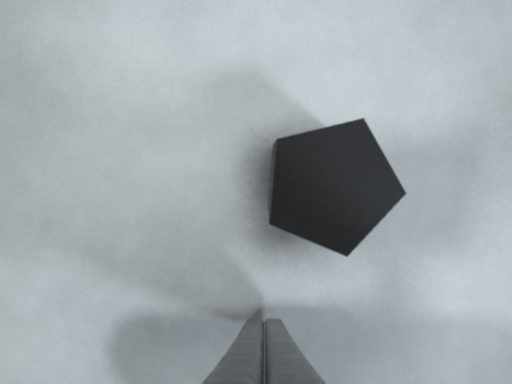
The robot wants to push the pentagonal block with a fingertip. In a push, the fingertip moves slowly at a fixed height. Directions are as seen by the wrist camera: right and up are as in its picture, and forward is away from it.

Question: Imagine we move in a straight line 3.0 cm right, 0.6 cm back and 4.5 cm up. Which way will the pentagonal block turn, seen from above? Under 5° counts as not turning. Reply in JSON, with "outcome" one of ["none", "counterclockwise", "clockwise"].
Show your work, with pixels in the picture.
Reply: The push goes from (264, 331) to (351, 209).
In the picture, it goes mostly up.
The center of mass is at (319, 181). Projected to the push's height, it's at (313, 179).
The push's line passes right of the center of mass.
Pushing up, right of the center of mass, turns it counterclockwise.
Answer: {"outcome": "counterclockwise"}

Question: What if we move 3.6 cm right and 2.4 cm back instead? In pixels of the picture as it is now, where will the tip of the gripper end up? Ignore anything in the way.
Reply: (389, 368)
